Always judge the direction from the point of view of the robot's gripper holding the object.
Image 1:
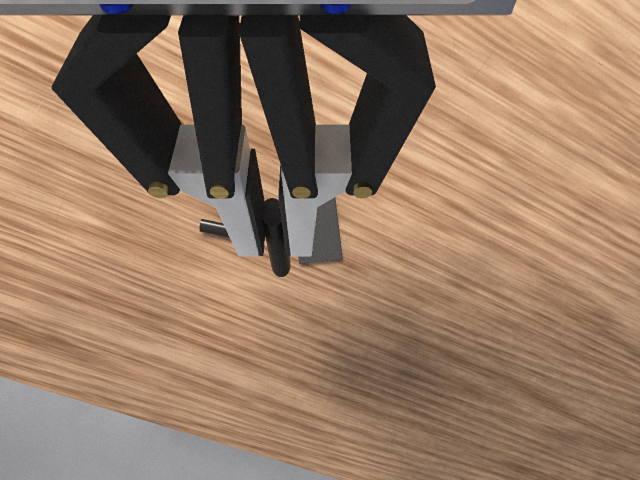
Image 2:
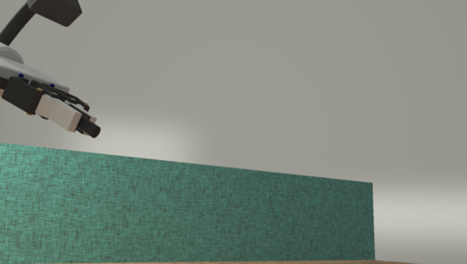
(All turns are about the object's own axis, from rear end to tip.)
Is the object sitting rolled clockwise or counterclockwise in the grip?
Counterclockwise
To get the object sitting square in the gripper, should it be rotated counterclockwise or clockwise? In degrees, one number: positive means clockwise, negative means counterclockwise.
+8
